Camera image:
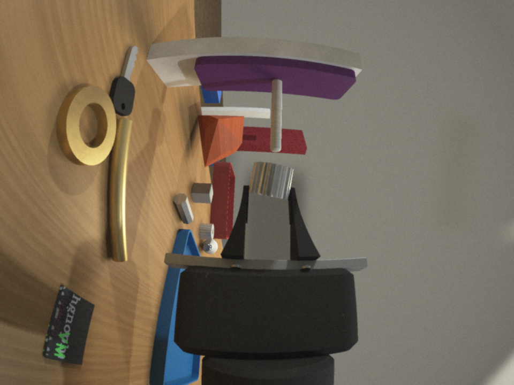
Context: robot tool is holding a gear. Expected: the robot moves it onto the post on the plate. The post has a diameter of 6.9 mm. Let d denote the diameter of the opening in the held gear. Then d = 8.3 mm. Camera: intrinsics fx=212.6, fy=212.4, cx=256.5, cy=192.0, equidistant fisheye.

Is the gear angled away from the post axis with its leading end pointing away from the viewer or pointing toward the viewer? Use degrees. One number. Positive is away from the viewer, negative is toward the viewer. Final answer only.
1
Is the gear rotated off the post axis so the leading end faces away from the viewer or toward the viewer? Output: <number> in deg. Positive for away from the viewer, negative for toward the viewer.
1
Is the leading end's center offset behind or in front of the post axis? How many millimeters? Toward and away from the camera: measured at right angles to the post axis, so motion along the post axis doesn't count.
Hard to tell from this view: somewhere between 7.0 mm in front and 6.0 mm behind. I'd look again from closer, or from another side.
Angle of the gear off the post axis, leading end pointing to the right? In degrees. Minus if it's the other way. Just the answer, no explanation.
8
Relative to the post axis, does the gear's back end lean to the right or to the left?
left
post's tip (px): (275, 151)
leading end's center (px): (273, 166)
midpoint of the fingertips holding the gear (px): (268, 188)
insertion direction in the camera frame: [0.04, -1.00, 0.01]
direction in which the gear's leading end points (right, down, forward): [0.19, -0.98, 0.01]
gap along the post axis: 9.8 mm
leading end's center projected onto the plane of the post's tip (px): (274, 151)
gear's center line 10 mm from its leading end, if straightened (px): (273, 182)
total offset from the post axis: 0.8 mm
